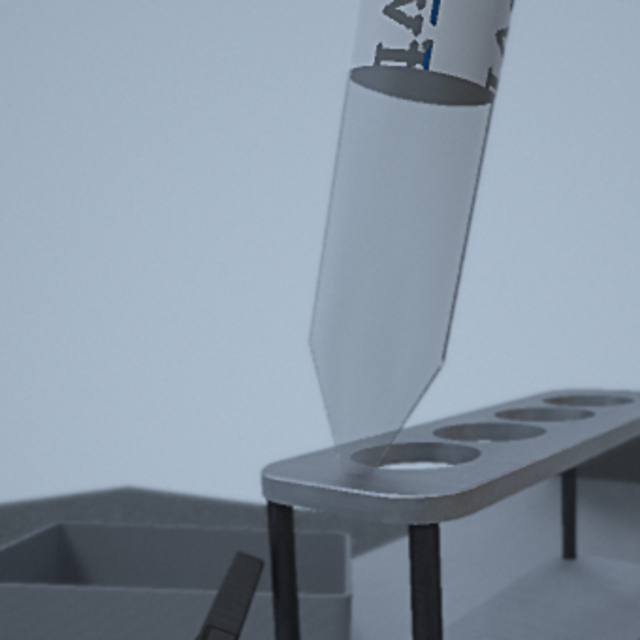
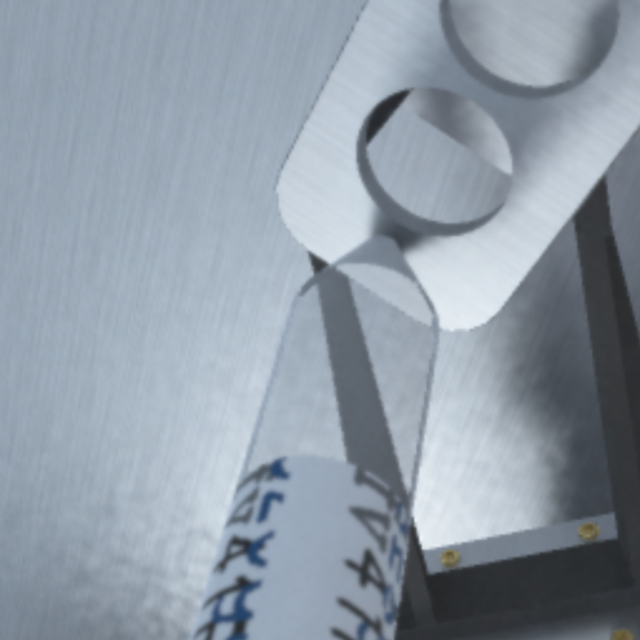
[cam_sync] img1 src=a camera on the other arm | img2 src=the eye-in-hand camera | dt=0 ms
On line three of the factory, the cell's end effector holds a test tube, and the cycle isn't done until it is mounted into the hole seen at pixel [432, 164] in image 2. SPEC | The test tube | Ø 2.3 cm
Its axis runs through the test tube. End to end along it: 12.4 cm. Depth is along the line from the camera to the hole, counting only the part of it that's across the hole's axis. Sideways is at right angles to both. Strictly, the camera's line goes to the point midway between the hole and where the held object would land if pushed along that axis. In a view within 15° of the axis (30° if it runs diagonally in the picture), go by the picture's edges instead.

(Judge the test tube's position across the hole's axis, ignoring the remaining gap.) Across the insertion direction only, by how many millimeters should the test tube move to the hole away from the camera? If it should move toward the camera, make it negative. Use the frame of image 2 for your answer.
-18.1 mm

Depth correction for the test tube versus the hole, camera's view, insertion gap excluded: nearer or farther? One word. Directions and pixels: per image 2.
nearer

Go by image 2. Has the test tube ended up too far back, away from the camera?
Yes

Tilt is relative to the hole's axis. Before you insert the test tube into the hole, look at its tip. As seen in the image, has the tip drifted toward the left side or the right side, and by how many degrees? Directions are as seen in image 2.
The left side, 12.6 degrees

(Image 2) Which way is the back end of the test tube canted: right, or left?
It's canted right.
